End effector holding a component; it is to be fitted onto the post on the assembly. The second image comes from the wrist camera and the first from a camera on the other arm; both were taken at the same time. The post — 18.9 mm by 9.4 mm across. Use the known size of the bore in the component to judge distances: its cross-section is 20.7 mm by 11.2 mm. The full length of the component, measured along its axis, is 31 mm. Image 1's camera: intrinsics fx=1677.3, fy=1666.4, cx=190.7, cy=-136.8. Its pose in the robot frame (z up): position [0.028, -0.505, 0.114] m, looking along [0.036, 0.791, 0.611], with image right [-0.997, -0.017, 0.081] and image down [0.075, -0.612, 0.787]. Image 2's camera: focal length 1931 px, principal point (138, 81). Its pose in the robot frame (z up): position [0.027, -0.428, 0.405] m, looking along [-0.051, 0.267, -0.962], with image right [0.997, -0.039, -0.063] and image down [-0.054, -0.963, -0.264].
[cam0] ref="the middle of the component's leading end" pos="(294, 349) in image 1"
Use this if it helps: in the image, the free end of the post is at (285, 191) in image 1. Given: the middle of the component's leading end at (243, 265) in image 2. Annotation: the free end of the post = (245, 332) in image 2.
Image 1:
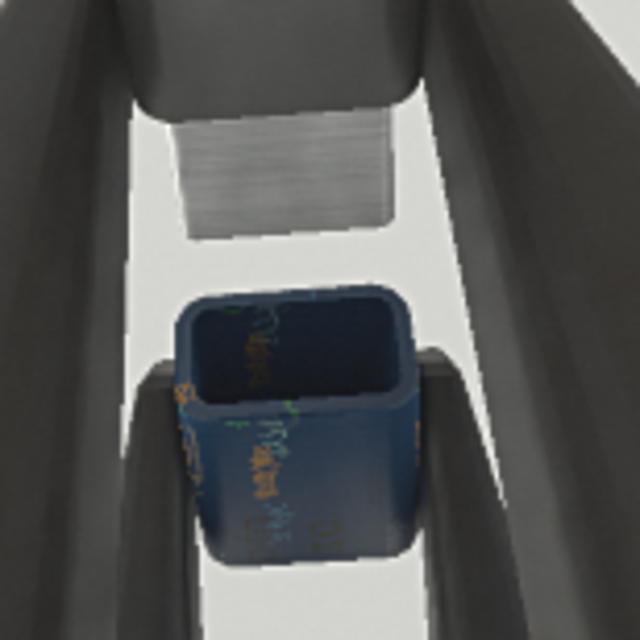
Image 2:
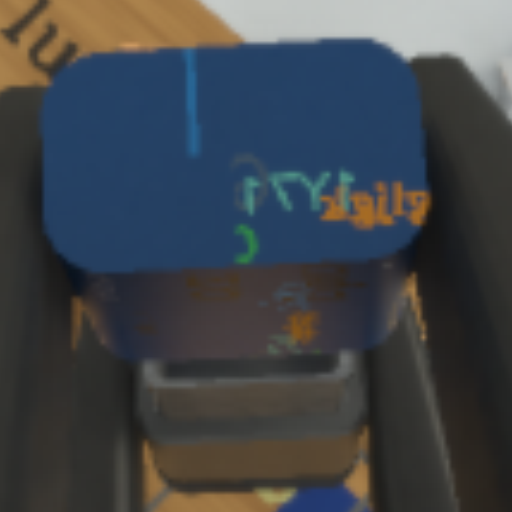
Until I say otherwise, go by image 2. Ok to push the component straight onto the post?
Yes. It's lined up and straight, so slide it straight on.

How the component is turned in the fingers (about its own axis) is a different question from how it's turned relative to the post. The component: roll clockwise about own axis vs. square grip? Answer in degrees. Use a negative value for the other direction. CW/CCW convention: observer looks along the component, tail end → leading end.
1
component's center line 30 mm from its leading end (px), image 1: (308, 497)
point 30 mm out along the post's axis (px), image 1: (299, 371)
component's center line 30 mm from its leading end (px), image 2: (232, 155)
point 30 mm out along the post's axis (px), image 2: (238, 251)
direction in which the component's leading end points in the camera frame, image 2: [0.08, 0.32, 0.94]
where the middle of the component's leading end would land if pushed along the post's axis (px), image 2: (249, 332)
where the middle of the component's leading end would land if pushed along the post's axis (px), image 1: (281, 192)
